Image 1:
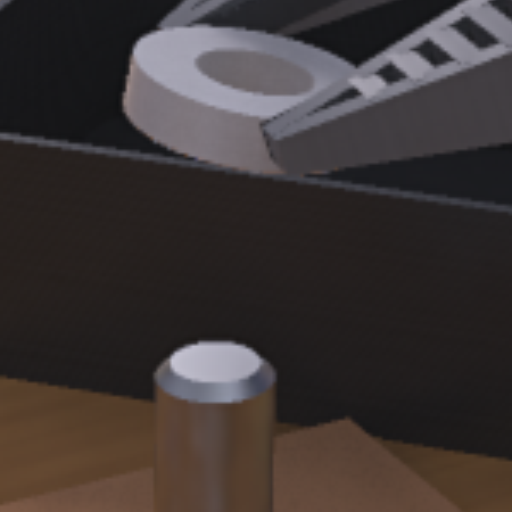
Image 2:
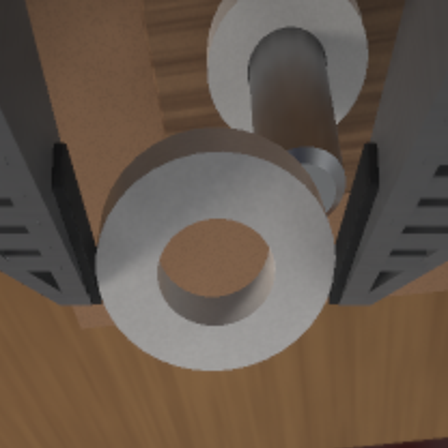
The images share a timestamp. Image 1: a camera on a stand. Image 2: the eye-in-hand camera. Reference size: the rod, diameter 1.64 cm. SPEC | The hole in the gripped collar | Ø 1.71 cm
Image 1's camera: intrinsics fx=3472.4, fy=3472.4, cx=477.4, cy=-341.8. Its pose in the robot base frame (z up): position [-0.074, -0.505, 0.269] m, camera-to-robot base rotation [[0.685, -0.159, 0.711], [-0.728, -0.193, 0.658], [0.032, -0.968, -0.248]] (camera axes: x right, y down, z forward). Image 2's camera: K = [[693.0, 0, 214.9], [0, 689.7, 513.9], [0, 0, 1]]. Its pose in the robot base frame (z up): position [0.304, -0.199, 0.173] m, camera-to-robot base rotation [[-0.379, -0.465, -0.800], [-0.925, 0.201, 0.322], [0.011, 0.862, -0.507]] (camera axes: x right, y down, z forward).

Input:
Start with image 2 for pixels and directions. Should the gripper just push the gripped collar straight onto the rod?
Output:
No. Swing the gripped collar's back end 3.5° left and 9.3° away from the camera, pivoting on its leading end. Shift the gripped collar 15.2 mm right and 11.9 mm away from the camera. Then guide it straight on.
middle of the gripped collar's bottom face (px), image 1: (244, 125)
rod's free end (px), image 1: (215, 362)
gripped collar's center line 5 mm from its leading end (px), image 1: (251, 92)
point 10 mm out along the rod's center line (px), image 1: (216, 294)
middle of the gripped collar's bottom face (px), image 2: (213, 247)
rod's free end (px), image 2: (301, 195)
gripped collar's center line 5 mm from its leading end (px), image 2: (215, 264)
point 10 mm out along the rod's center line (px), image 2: (306, 231)
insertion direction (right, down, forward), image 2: [-0.01, -0.86, 0.51]
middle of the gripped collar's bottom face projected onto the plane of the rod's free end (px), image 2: (212, 143)
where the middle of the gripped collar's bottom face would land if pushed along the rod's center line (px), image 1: (241, 302)
